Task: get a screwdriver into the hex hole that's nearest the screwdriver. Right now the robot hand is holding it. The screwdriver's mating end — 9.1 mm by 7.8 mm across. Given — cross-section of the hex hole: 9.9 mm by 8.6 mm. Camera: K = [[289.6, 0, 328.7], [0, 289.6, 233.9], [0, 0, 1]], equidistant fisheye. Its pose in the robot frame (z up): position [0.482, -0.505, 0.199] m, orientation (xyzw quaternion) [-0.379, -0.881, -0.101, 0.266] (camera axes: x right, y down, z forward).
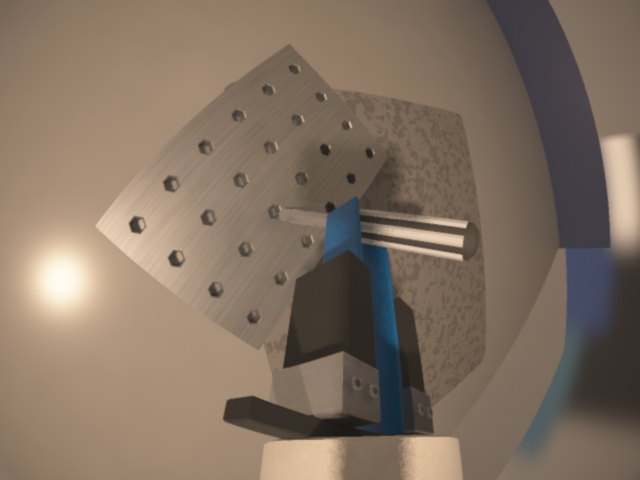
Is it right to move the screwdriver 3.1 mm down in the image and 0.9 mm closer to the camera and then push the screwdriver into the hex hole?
No. That move goes the wrong way. Swing the screwdriver's tail end 13.3° up in the image and 16.7° closer to the camera, pivoting on its leading end. Turn it 2.1° clockwise, as seen from its tail end. Move the screwdriver 3.1 mm up in the image and 0.9 mm closer to the camera. Then slide it straight in.

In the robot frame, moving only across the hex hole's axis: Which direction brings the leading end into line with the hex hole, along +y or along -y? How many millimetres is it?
-y, 3.1 mm

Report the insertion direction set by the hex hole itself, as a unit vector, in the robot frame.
[0.00, 0.00, -1.00]

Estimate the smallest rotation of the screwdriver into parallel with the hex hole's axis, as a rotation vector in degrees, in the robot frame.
[20, 7, 0]

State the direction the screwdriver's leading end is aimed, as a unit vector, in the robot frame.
[0.11, -0.35, -0.93]
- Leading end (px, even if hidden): (283, 214)
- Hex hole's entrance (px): (275, 211)
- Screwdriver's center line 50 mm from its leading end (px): (344, 223)
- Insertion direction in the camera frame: [-0.54, 0.02, 0.84]
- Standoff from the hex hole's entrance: 9.9 mm
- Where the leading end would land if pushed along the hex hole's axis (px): (277, 215)
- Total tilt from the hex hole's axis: 21.3°
